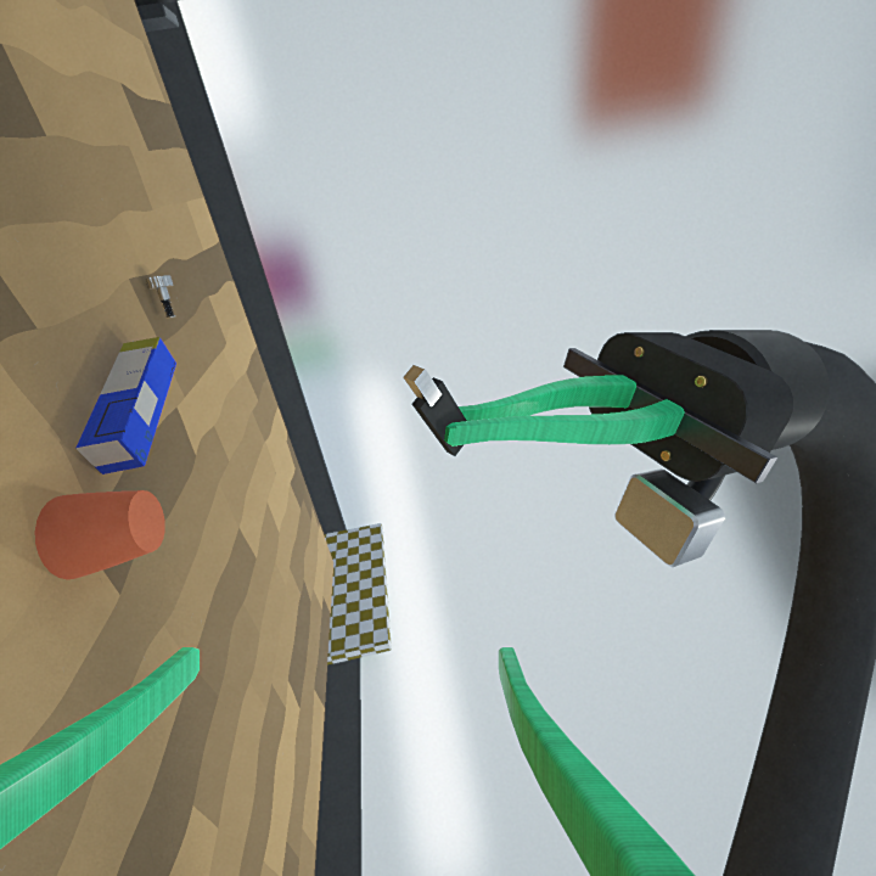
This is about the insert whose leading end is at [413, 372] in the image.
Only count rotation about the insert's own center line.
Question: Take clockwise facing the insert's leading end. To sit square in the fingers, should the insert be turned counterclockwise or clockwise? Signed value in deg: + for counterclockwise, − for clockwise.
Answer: -17
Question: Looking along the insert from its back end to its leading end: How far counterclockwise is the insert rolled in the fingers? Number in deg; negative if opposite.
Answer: -17
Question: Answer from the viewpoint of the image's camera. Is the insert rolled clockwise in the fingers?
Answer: no
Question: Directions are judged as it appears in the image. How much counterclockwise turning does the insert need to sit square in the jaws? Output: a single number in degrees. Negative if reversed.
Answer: -17
